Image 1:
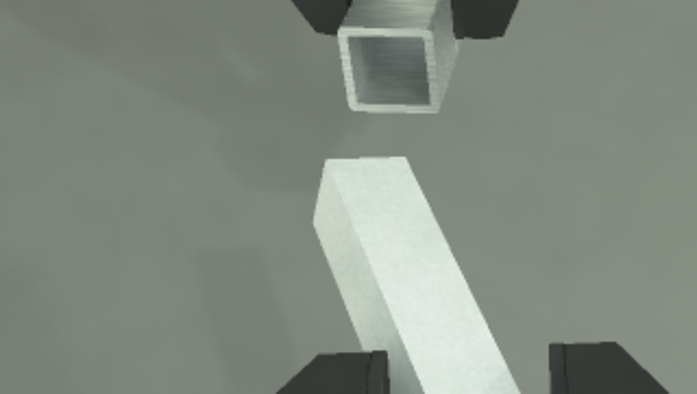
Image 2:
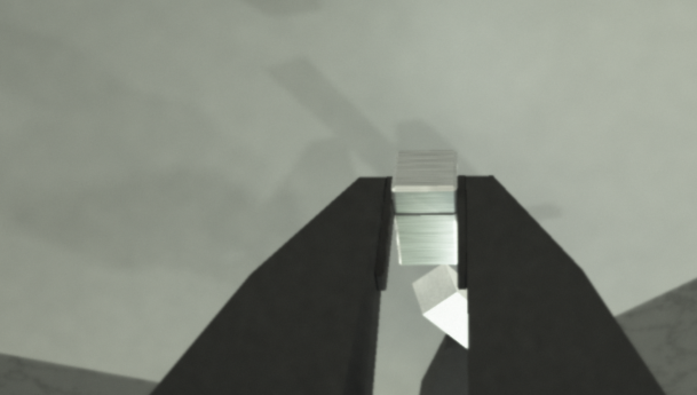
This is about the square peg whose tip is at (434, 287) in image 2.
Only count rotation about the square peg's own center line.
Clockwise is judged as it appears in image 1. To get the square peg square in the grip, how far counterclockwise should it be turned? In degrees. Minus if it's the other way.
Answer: 19
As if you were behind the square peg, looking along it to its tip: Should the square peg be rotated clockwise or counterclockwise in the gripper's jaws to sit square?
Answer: counterclockwise
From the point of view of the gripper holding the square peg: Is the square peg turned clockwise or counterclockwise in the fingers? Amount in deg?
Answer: 19 degrees clockwise
